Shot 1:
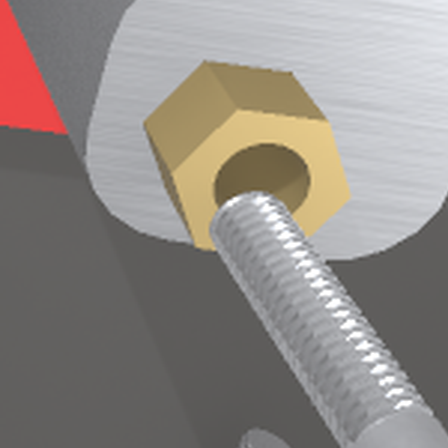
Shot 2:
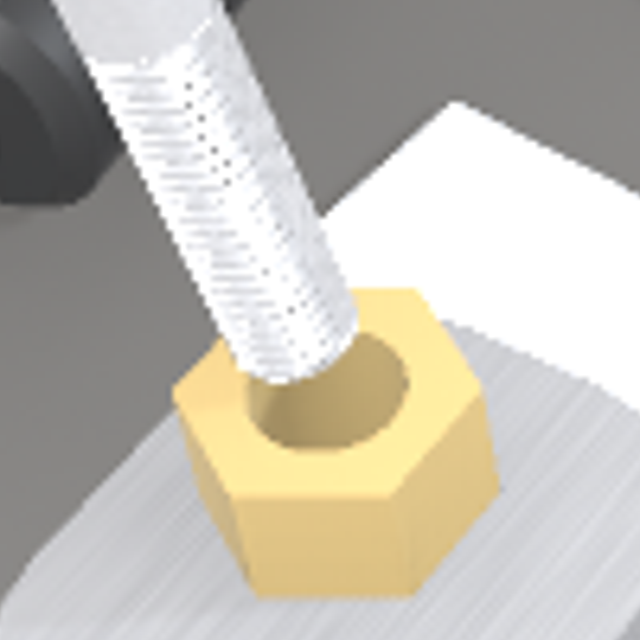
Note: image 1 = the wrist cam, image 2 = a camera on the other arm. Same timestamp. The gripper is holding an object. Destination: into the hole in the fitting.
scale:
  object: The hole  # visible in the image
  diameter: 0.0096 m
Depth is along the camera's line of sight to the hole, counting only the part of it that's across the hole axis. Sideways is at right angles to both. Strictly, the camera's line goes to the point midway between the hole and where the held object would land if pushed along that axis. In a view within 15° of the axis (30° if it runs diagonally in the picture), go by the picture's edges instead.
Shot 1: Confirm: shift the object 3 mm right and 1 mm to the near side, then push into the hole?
No. Tilt the object's back end 2.2° left and 8.1° to the near side, pivoting on its tip. Then make that move, and guide it straight in.
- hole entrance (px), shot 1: (261, 185)
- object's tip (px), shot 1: (246, 221)
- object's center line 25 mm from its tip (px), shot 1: (379, 420)
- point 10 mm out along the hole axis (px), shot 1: (300, 246)
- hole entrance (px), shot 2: (326, 389)
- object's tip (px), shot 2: (295, 331)
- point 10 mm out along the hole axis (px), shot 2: (301, 274)
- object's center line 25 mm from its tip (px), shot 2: (160, 47)
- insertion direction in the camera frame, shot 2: [0.02, 0.68, 0.73]
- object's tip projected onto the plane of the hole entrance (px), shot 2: (301, 354)
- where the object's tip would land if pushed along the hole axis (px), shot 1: (239, 209)
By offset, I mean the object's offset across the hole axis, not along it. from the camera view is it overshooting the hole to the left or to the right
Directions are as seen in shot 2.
to the left
